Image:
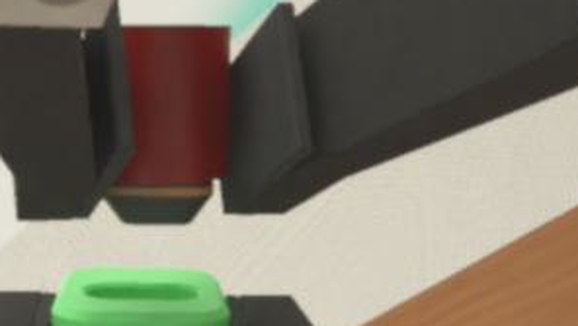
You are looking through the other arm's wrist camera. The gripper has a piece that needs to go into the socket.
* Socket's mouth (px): (142, 290)
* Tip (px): (156, 221)
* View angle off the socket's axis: 77°
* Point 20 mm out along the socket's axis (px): (144, 162)
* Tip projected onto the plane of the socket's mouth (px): (155, 291)
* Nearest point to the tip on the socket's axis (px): (143, 220)
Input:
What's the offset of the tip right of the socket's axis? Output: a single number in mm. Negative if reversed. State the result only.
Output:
2
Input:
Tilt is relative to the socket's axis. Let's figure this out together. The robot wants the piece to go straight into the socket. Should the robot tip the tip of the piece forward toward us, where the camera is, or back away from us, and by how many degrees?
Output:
Forward toward us, 2 degrees.
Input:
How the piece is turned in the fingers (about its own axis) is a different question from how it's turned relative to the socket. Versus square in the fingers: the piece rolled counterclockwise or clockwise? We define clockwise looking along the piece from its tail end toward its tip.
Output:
Clockwise
